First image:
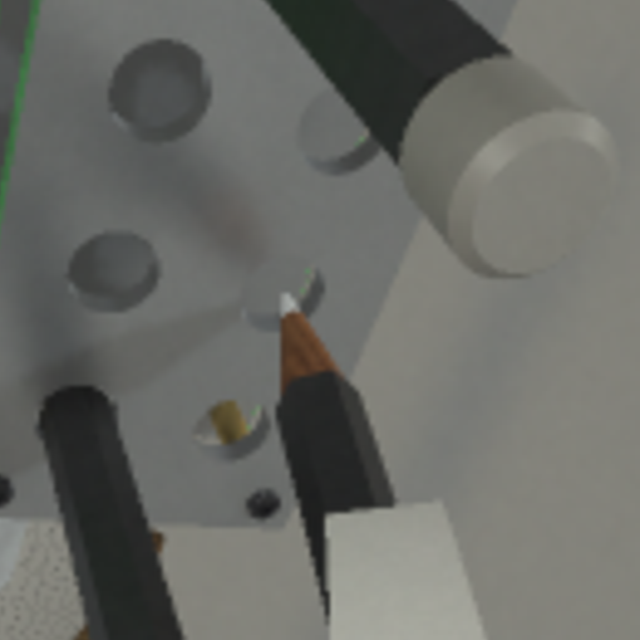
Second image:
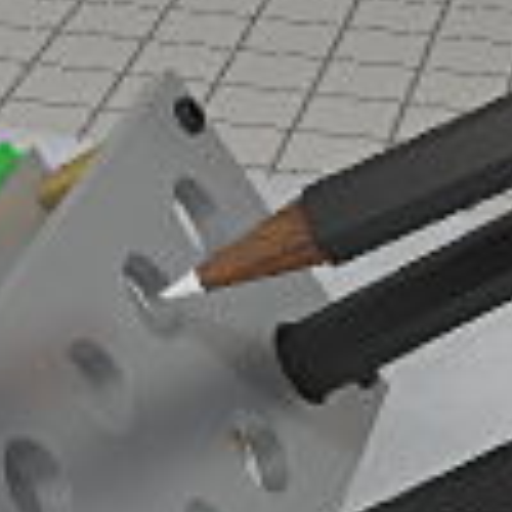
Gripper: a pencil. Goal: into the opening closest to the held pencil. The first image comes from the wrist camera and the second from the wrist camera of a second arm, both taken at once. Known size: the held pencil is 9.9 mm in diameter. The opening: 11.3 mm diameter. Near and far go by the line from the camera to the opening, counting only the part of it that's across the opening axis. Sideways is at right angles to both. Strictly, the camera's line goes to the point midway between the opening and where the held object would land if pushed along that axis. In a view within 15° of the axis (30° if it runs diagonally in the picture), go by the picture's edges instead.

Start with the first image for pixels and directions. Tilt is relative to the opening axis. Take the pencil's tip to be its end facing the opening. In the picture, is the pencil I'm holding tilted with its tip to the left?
No

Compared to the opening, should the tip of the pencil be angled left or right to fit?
Left.

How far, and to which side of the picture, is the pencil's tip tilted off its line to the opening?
8° to the right
